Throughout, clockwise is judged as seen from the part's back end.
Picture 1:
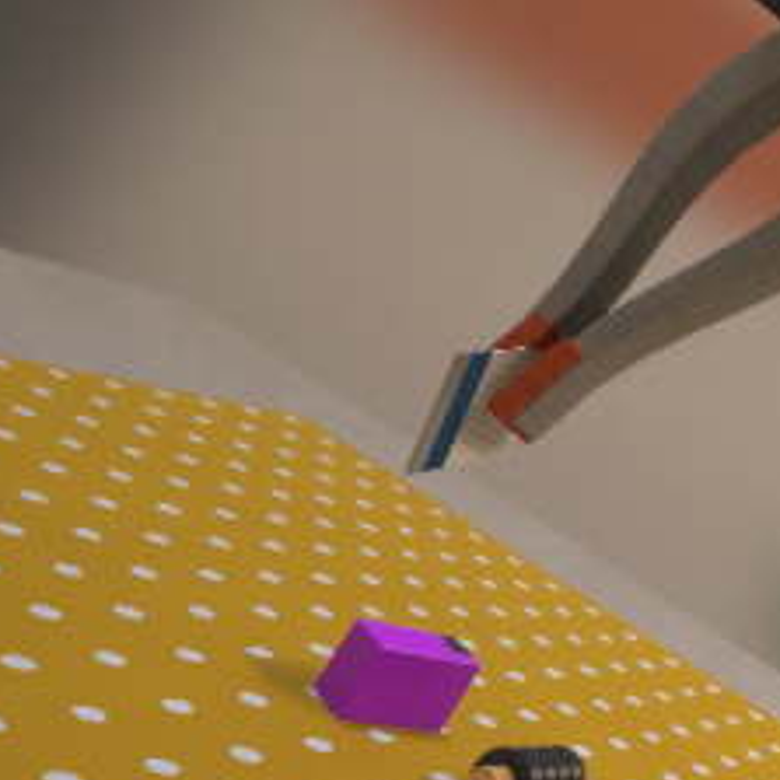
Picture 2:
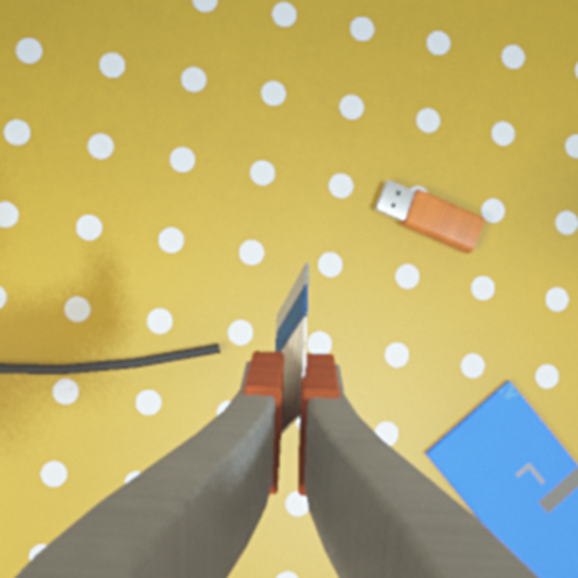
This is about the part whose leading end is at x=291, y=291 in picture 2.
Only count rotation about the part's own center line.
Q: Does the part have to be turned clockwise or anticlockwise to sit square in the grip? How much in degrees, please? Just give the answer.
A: anticlockwise, 11°
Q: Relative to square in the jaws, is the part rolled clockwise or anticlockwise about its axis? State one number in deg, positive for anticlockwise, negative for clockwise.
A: -11
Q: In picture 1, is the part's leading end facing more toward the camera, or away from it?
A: toward
